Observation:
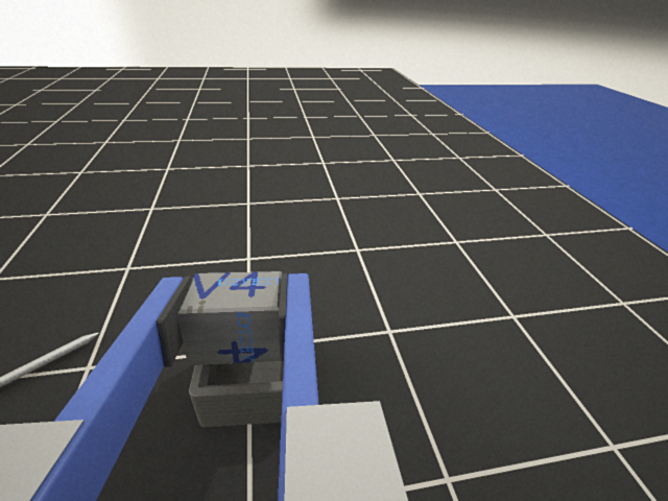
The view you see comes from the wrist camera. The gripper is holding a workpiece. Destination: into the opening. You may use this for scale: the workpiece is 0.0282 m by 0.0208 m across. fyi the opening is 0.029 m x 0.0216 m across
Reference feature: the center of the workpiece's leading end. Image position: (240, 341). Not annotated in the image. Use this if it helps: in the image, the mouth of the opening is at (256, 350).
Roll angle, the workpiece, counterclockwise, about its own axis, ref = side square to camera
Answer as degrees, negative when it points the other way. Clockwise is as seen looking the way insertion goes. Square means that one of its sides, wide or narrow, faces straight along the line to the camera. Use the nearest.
-11
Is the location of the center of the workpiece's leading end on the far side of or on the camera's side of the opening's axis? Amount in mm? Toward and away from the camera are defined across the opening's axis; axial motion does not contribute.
Far side, 2.7 mm
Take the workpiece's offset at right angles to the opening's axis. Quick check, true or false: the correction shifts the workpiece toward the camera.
True
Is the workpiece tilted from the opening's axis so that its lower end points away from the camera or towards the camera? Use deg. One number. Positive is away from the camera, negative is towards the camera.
-9
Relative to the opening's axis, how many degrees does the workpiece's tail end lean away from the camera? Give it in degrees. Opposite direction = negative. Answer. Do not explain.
9
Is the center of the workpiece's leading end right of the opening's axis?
No
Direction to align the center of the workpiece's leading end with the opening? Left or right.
Right
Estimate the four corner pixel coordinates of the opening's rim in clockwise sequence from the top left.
(216, 327), (299, 324), (300, 376), (205, 381)
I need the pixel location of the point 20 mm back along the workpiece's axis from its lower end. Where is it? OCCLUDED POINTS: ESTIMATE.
(234, 291)
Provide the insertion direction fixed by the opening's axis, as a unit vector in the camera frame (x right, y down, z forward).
[-0.04, 0.80, 0.60]
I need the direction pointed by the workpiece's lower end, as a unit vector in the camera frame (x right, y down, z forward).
[-0.03, 0.88, 0.47]
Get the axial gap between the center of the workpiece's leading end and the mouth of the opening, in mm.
2.9 mm
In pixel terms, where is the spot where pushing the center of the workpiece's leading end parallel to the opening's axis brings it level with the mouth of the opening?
(241, 347)
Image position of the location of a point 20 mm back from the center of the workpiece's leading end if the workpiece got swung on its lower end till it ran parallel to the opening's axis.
(232, 297)
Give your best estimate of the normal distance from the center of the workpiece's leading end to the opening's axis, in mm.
5.4 mm
